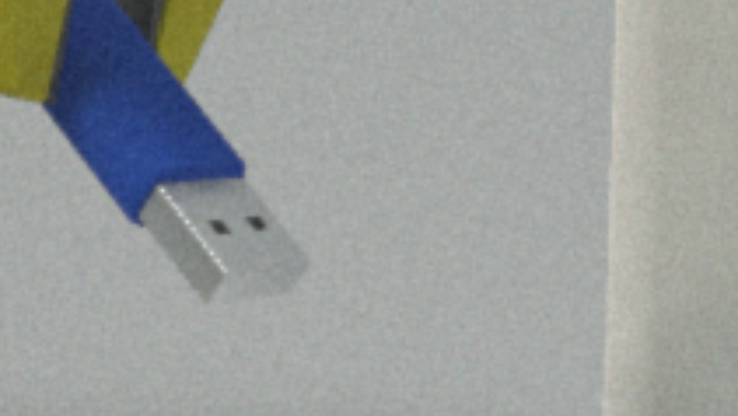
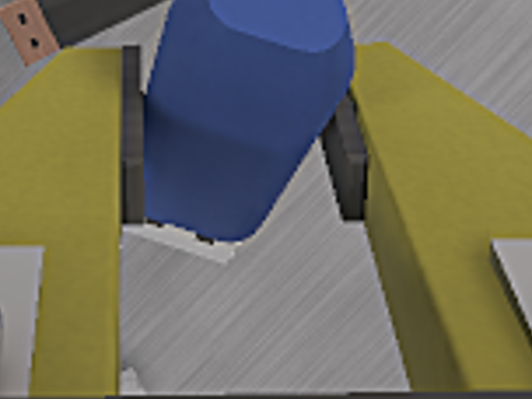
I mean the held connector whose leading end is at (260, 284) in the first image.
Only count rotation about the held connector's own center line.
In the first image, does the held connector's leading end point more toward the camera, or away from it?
toward
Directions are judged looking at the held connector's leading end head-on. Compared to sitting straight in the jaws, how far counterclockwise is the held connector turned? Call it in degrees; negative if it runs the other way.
16.9
